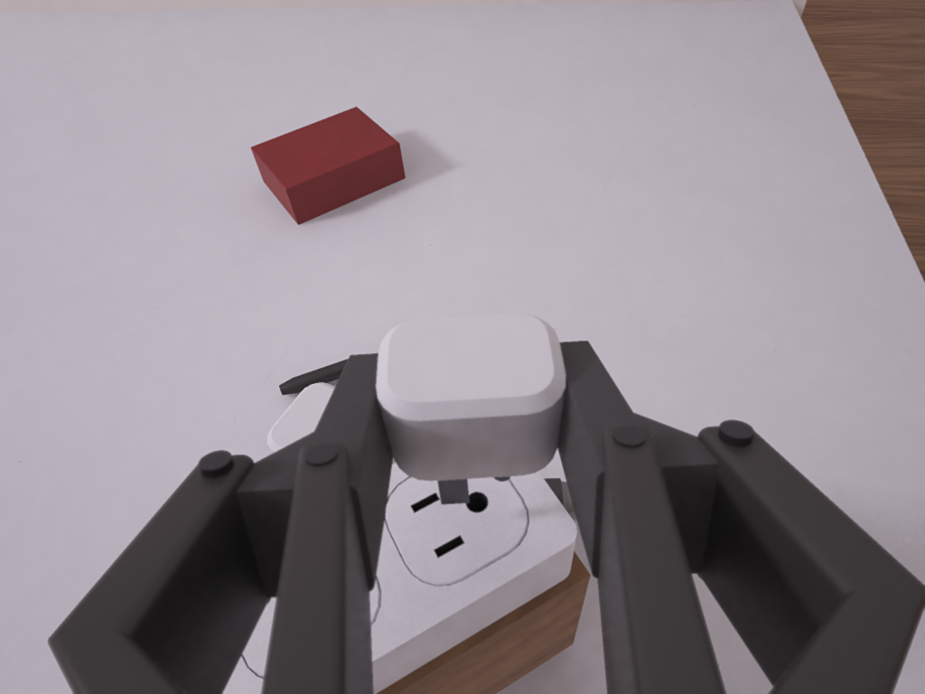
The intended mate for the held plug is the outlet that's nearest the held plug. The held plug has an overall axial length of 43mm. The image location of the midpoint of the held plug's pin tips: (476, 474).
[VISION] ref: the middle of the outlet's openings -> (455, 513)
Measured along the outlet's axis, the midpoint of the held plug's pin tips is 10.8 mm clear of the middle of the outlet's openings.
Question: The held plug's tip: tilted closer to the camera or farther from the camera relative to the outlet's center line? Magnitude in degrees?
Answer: 0°
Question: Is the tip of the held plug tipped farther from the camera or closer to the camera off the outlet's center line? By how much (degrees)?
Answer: 0°
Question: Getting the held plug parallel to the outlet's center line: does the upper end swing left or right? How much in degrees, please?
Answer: 1° left
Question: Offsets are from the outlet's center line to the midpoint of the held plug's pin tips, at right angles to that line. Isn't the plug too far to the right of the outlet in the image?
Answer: Yes
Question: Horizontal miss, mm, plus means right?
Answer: 6 mm
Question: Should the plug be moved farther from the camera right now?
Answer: No
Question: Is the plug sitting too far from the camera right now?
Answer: Yes
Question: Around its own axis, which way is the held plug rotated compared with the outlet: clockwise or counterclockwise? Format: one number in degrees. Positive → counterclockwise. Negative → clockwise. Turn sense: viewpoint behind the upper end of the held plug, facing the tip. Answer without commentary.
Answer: -26
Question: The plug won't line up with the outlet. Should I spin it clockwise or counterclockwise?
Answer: Spin it 26° counterclockwise.
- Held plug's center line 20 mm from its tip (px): (473, 427)
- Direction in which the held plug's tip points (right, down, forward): [0.05, 0.65, 0.76]
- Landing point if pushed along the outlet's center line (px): (478, 496)
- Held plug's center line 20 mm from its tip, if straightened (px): (471, 428)
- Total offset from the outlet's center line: 7 mm
